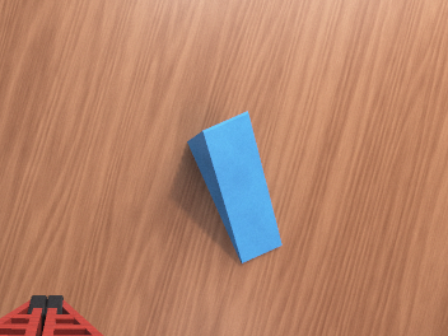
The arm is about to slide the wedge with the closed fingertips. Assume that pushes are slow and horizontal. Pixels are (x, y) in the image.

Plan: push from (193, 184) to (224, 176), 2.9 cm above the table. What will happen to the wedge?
It slides along with almost no turn.
